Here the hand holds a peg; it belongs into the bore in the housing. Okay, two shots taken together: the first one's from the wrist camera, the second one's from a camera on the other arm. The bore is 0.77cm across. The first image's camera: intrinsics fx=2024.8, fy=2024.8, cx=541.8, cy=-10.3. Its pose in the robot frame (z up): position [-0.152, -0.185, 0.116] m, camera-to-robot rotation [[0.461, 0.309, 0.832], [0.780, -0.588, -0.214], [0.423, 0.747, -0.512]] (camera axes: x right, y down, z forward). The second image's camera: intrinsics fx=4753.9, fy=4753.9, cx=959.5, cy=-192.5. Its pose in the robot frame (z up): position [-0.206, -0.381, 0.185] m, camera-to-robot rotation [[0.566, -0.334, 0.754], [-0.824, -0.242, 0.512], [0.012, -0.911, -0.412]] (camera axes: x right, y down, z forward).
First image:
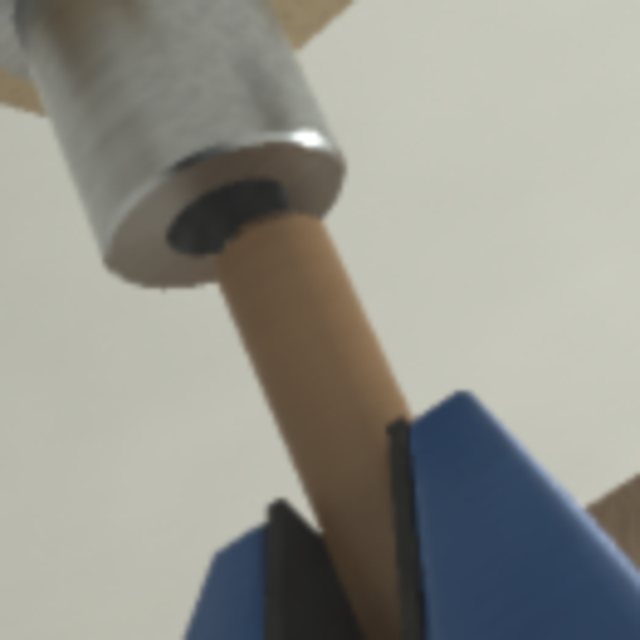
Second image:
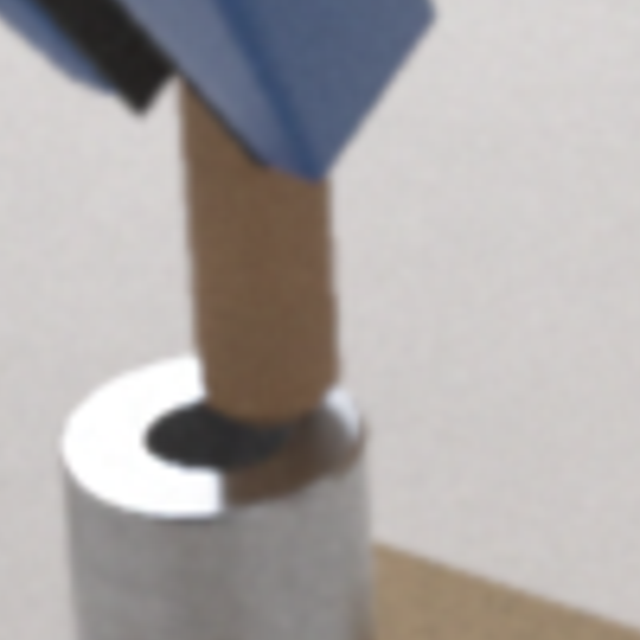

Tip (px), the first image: (264, 236)
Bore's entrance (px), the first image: (228, 217)
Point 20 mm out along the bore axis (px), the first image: (354, 511)
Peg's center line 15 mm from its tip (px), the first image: (355, 446)
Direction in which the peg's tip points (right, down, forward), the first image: [-0.42, -0.74, 0.52]
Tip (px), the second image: (270, 399)
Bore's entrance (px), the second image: (213, 433)
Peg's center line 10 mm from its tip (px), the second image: (260, 229)
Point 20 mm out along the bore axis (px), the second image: (192, 85)
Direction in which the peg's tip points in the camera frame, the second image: [-0.01, 0.91, 0.41]
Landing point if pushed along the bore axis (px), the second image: (270, 402)
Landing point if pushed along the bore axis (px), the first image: (263, 234)
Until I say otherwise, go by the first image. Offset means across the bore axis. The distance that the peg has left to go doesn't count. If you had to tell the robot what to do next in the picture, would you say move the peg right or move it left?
I'd say move it left.
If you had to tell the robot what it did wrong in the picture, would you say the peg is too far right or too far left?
I'd say it's too far right.
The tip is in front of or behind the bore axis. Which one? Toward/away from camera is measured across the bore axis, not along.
Behind
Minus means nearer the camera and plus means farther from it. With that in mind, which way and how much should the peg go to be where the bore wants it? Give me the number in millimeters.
-3.7 mm
